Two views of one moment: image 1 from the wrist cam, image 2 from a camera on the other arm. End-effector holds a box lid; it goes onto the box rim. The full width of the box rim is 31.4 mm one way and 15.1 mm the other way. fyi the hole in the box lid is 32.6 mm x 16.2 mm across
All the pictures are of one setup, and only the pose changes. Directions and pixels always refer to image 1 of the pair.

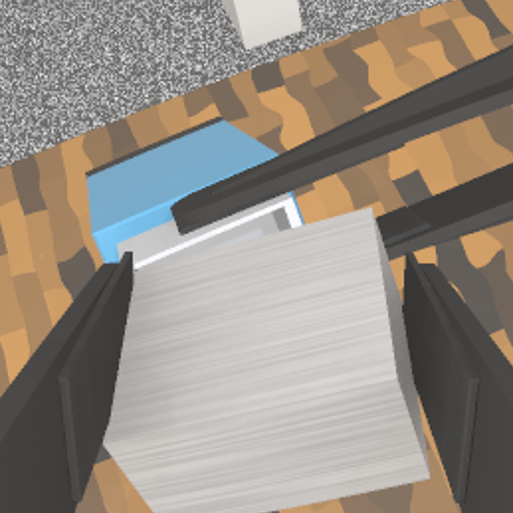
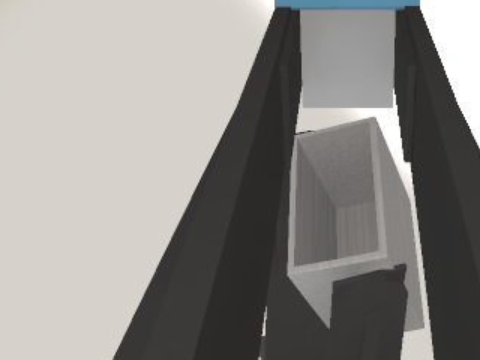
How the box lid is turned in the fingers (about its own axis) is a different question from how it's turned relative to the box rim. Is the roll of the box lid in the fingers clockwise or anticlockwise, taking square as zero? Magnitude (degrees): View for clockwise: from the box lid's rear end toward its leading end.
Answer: Anticlockwise, 19 deg

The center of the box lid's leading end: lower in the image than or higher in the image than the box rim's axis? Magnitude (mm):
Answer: Higher, 4.0 mm

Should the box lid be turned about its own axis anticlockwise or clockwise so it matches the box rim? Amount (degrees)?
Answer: Clockwise, 1 deg

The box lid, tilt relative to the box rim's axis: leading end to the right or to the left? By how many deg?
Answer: Right, 11 deg

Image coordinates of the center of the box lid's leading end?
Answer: (270, 288)

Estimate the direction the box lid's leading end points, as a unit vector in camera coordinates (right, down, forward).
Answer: [0.01, -0.68, 0.73]

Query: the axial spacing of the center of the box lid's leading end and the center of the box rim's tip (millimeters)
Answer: 23.6 mm

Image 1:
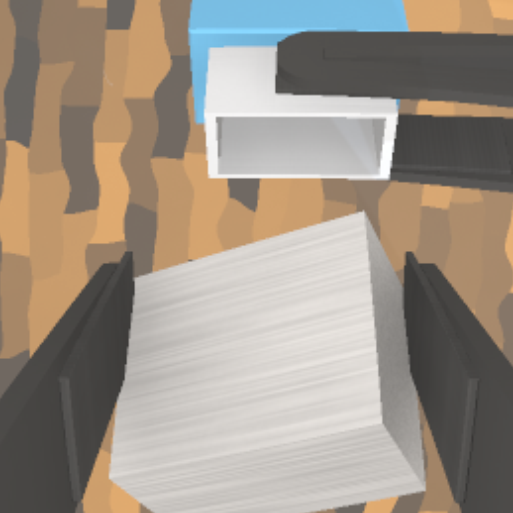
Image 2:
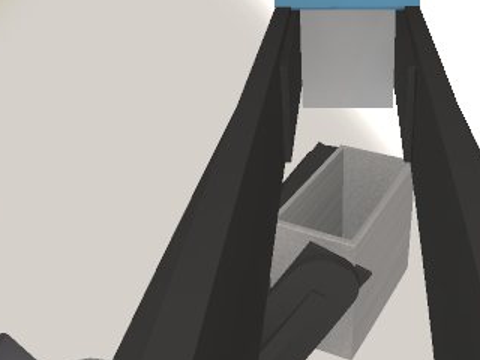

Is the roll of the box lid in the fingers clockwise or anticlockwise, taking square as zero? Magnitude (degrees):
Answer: Anticlockwise, 24 deg

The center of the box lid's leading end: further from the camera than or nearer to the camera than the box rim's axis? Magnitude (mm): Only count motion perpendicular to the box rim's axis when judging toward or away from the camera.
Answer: Nearer, 0.2 mm

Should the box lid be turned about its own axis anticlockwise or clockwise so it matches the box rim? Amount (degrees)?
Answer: Clockwise, 24 deg

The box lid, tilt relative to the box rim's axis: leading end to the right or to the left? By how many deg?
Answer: 0 deg

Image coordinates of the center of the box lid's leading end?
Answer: (270, 284)

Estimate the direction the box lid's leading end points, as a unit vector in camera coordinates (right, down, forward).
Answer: [0.01, -0.81, 0.59]

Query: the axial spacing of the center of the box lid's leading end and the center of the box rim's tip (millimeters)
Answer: 29.5 mm

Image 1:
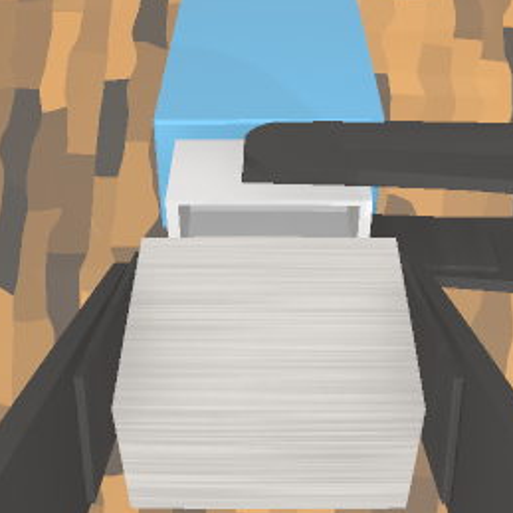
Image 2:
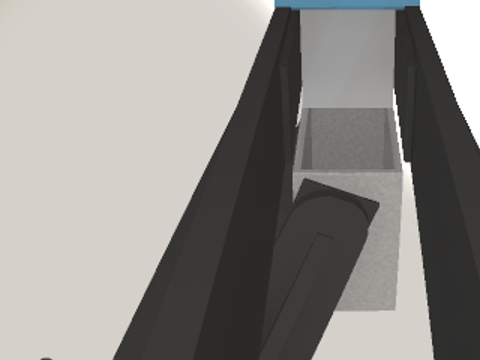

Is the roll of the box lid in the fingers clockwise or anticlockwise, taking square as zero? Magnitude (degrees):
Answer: 0 deg

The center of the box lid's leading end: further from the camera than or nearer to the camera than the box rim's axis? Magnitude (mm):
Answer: 0.0 mm

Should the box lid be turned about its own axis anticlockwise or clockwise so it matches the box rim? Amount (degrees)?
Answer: 0 deg

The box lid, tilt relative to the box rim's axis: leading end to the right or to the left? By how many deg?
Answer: 0 deg

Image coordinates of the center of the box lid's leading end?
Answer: (268, 288)

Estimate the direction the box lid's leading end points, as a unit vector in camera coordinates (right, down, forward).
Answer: [0.01, -0.68, 0.73]

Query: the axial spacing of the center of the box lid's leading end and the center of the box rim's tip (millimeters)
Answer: 11.6 mm

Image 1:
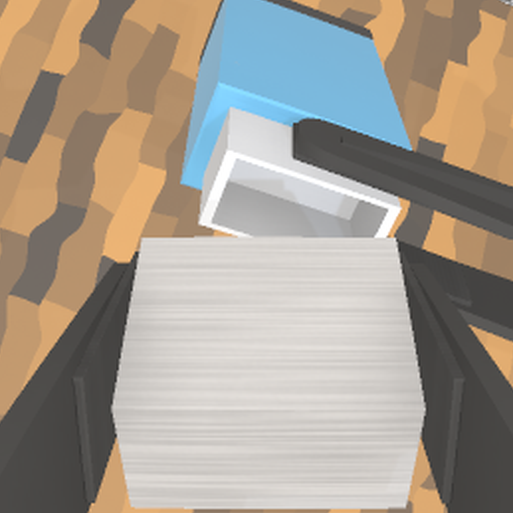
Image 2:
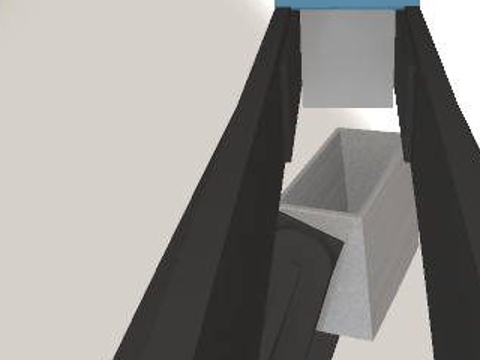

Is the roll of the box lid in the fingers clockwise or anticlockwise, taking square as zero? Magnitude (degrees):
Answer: 0 deg

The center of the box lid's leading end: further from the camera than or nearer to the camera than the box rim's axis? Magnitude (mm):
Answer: Nearer, 2.4 mm

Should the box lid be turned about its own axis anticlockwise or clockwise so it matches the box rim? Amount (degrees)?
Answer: Clockwise, 21 deg

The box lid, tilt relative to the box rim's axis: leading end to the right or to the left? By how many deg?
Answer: Right, 1 deg

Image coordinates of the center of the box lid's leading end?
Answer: (268, 288)

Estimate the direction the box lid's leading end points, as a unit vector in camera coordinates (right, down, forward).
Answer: [0.01, -0.68, 0.73]

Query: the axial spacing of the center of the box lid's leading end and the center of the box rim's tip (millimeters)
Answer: 24.5 mm
